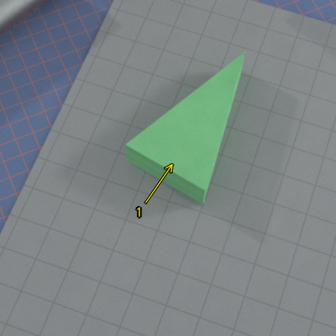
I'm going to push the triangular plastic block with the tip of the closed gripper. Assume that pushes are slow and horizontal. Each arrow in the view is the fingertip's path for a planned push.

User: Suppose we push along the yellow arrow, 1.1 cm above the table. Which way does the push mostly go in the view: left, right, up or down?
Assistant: up

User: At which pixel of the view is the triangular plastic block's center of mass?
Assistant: [192, 135]

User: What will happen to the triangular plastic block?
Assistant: It slides along with almost no turn.
